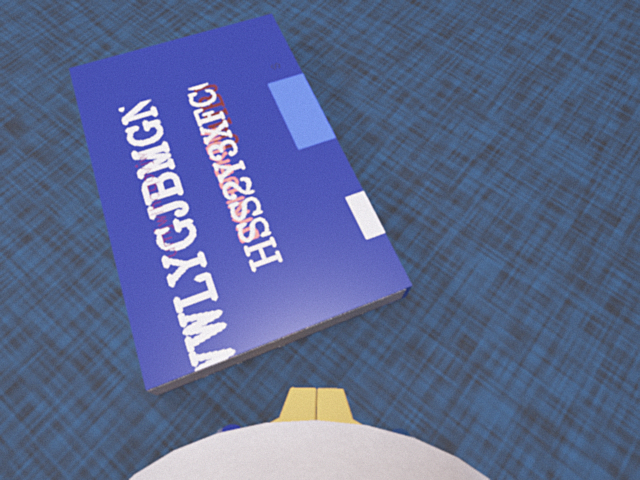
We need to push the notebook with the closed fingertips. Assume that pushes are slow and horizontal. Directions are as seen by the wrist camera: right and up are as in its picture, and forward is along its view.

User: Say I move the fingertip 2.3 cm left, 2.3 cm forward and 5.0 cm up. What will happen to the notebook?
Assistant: It slides along with almost no turn.
